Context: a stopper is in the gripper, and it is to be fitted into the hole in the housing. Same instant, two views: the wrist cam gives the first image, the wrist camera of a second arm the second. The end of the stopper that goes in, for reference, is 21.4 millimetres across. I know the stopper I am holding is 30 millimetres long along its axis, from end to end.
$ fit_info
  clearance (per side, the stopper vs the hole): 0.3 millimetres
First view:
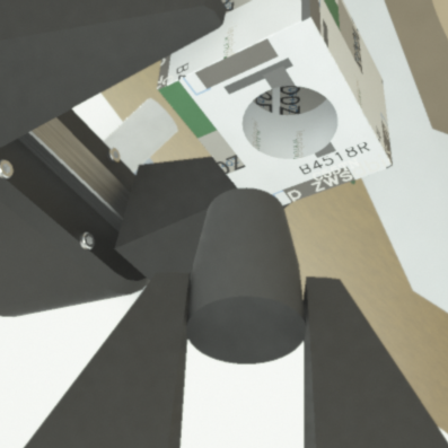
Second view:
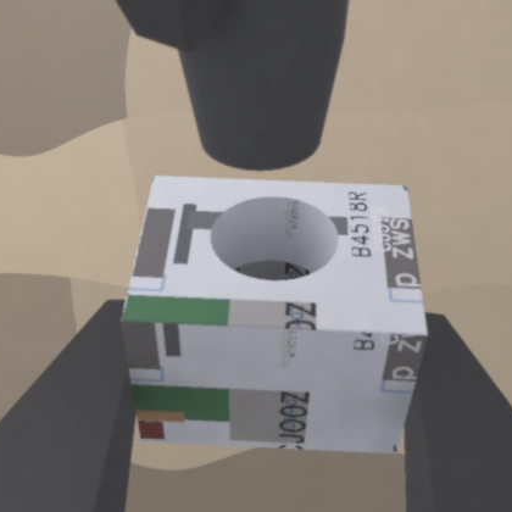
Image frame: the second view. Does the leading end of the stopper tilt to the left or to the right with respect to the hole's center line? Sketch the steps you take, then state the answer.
Leading end at (260, 137)
10 mm back along its center line: (260, 69)
If it were straight, that would be at (262, 71)
The difference has a component of 2.1 px to the left
At about 7.73 px/mm, that's 2.1 / 7.73 = 0.3 mm
Its tail end leans asin(0.3 / 10) = 2° that way, so its leading end points to the right
Final answer: Right

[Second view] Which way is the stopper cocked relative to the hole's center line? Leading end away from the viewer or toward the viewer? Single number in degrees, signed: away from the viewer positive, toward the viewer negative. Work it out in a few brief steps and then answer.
If it were straight, the stopper would be seen about 56° from end-on
It's seen about 59° from end-on
Its tail end leans 59 - 56 = 3° away from the viewer, so its leading end points toward the viewer
Final answer: -3

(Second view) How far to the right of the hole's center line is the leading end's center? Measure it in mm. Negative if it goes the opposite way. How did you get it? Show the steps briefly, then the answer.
Leading end at (260, 137), hole at (274, 236)
Gap along the axis ≈ 25.7 mm
Pushed straight in, it lands at (257, 273)
Its miss has a component of 15.4 px to the left
Scale that way ≈ 5.99 px/mm
Offset = 15.4 / 5.99 = 2.6 mm
Final answer: -2.6

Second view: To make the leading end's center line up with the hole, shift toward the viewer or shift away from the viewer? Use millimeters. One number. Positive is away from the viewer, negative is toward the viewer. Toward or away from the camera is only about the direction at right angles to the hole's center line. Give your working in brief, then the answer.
The second view: leading end at (260, 137), hole at (274, 236)
The first view: leading end at (246, 216), hole at (289, 124)
Let g be the gap along the axis, d the offset away from the second view's camera, and s the offset to the right in the second view
s ≈ -2.6 mm
In the second view it looks 13.5 mm out along the axis: 0.76 g + 0.65 d + 0.01 s = 13.5
In the first view it looks 18.7 mm out along the axis: 0.67 g - 0.34 d + 0.66 s = 18.7
Solving: g = 25.8 mm, d = -9.3 mm
Final answer: +9.3
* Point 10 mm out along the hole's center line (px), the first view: (290, 155)
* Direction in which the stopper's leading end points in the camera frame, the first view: [0.01, -0.80, 0.60]
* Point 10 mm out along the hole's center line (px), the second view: (276, 188)
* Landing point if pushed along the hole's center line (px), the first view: (249, 132)
